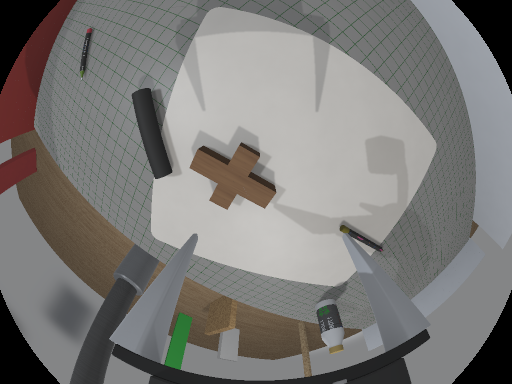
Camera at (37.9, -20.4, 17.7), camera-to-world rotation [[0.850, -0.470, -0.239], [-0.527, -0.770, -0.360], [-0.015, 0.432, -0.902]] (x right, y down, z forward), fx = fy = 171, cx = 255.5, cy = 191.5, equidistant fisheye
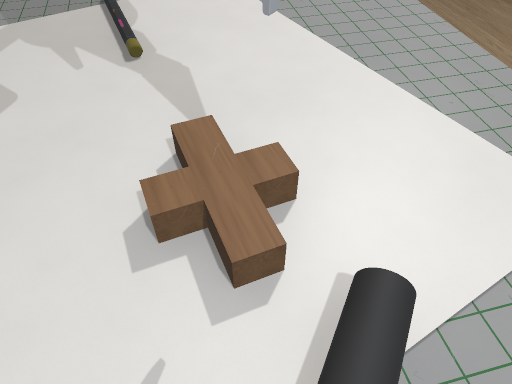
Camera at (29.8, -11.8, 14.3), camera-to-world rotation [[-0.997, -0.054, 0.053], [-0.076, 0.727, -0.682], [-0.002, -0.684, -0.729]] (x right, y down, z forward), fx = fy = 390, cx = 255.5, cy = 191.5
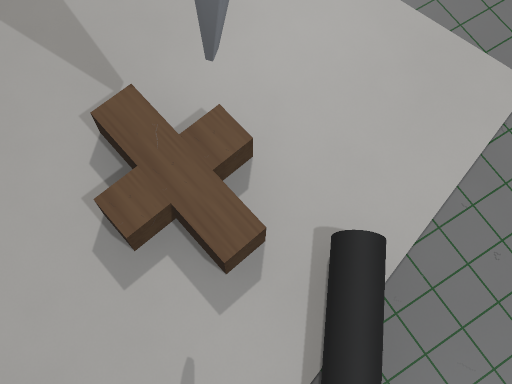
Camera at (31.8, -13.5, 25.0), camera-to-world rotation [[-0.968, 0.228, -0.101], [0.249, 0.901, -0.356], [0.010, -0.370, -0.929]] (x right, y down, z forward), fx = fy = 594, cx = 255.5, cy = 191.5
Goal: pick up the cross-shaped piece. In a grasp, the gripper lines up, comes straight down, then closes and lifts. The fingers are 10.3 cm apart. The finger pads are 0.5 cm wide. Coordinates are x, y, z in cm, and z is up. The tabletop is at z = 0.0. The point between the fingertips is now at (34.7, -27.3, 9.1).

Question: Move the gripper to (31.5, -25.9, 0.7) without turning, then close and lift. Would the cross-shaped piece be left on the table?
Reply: No.

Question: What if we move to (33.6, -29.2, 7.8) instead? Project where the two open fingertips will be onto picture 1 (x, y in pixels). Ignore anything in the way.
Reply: (208, 246) and (330, 245)

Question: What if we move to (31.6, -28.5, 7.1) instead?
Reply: (189, 243) and (305, 245)

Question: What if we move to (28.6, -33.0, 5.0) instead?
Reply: (203, 263) and (291, 266)

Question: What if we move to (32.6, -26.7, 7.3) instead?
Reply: (182, 226) and (308, 228)

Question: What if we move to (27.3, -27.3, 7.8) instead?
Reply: (151, 252) and (255, 262)

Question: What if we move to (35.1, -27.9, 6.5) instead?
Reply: (214, 219) and (336, 219)

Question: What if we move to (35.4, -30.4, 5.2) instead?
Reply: (236, 228) and (341, 227)

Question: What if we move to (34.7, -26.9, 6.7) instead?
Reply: (203, 213) and (330, 213)
